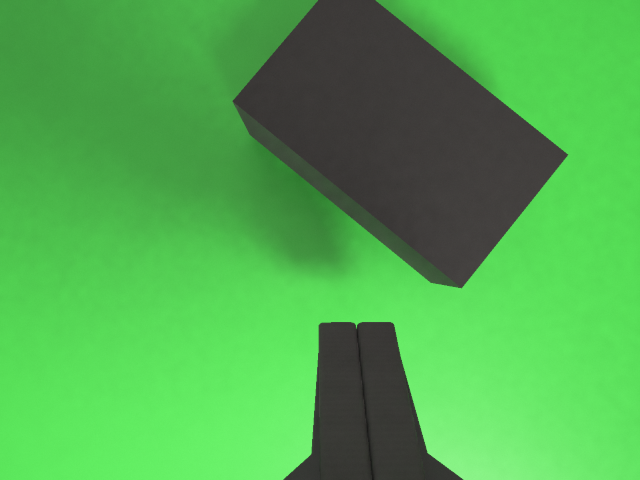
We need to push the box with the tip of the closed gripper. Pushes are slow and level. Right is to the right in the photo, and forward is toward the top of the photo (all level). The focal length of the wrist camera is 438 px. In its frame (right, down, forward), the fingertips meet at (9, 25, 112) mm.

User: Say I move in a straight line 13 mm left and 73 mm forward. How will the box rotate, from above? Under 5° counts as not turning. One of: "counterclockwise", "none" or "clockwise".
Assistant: clockwise
